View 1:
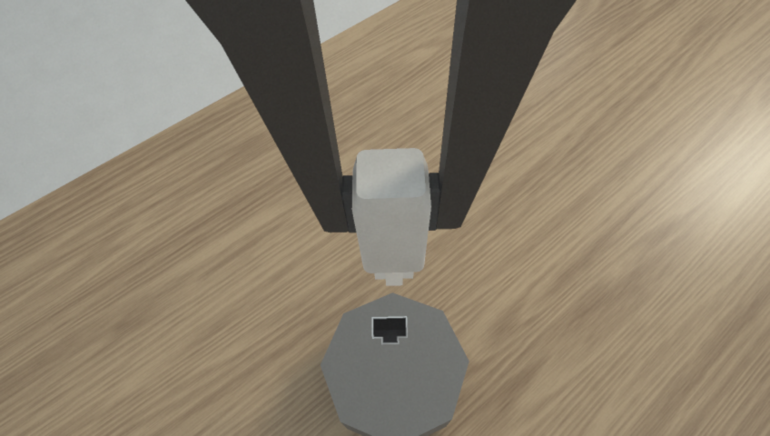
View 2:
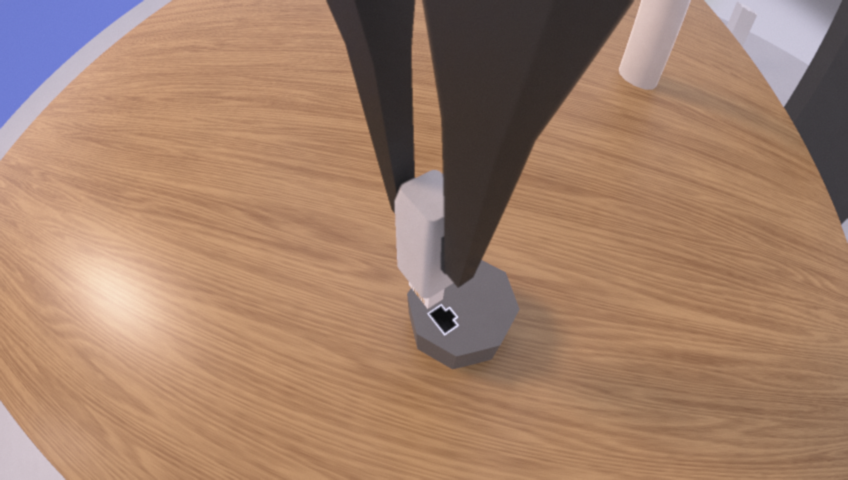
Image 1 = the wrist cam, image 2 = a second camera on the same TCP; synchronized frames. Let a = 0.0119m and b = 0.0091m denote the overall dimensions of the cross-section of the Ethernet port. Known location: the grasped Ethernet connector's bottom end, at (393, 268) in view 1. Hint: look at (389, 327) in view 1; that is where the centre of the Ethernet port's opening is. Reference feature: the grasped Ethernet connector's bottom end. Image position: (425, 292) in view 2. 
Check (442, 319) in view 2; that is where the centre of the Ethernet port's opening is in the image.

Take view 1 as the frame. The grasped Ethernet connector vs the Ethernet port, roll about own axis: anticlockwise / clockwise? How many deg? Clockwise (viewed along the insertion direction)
0°
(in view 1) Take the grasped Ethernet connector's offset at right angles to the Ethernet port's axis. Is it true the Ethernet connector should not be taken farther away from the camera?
Yes
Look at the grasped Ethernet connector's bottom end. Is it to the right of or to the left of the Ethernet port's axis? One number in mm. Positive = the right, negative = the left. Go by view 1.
+2.4
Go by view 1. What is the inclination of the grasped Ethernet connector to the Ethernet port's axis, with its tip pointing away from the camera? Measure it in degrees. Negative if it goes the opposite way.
+2
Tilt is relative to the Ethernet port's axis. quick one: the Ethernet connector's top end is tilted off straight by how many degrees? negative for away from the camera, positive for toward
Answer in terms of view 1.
+2°
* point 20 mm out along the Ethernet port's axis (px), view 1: (388, 309)
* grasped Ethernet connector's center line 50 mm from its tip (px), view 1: (390, 181)
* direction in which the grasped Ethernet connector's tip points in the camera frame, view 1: [0.03, 0.47, 0.88]
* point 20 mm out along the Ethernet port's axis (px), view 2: (445, 300)
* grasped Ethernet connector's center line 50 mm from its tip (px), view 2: (433, 202)
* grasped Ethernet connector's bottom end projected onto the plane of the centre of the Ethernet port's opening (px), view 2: (425, 325)
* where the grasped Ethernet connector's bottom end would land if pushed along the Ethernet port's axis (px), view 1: (395, 305)
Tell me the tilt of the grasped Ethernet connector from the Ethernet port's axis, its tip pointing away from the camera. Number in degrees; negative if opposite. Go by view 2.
-1
